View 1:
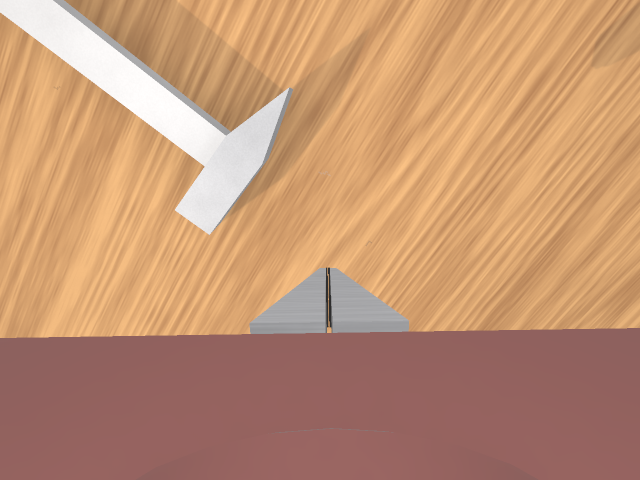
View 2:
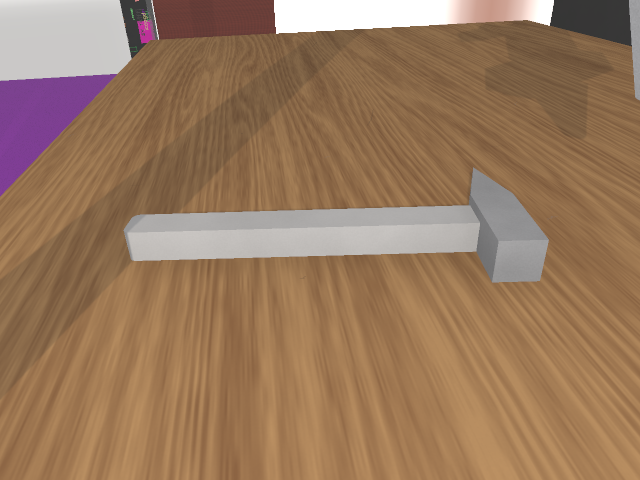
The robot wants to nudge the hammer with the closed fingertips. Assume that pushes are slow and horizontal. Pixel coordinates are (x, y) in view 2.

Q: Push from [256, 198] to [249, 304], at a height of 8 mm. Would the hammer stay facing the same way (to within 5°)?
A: No.
